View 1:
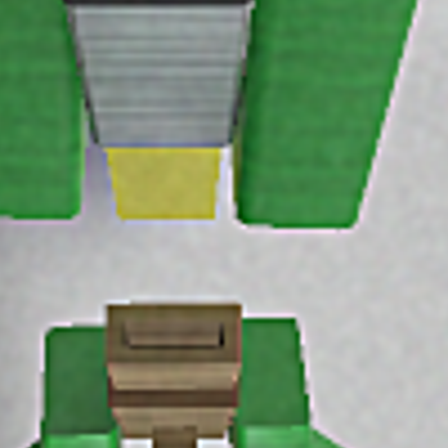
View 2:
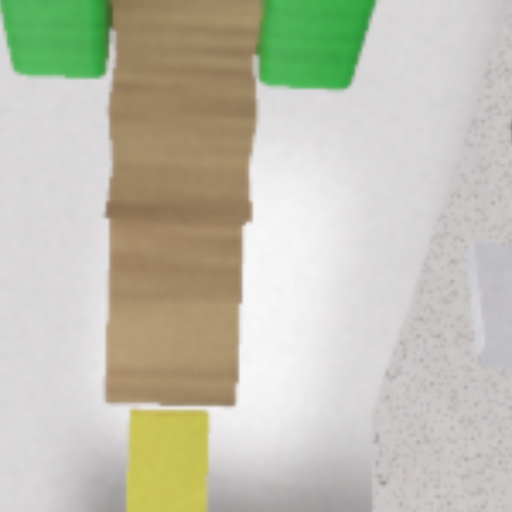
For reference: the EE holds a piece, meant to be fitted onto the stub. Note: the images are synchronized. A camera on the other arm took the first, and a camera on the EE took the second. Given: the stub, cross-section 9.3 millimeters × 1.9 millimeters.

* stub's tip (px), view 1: (166, 211)
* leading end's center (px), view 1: (173, 334)
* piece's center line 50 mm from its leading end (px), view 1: (174, 392)
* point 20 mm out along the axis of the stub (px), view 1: (167, 255)
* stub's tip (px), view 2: (169, 410)
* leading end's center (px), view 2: (169, 400)
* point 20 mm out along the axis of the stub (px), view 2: (175, 238)
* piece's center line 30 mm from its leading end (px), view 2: (180, 114)
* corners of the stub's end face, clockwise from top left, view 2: (129, 407), (208, 409), (209, 412), (129, 410)
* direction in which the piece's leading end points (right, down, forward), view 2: [-0.04, 1.00, 0.09]
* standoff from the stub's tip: 3.2 mm
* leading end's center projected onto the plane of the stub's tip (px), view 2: (168, 430)
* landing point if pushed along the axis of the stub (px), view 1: (173, 329)
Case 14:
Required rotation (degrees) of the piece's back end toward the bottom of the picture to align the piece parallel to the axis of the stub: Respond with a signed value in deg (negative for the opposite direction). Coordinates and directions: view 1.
0
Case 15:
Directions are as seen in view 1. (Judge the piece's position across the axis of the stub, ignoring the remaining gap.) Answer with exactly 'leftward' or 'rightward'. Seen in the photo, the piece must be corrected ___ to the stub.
leftward
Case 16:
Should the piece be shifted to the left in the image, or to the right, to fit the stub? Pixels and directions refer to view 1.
It should be shifted to the left.
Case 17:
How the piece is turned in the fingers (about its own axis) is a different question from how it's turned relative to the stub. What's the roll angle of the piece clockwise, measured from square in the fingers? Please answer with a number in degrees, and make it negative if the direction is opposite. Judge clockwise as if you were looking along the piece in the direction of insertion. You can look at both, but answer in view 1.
-2
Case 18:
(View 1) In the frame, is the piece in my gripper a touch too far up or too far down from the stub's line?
down
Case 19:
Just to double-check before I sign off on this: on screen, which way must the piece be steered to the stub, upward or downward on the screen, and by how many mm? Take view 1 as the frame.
Upward, 11.6 mm
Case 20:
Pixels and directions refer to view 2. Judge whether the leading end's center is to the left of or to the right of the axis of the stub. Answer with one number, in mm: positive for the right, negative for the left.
0.0
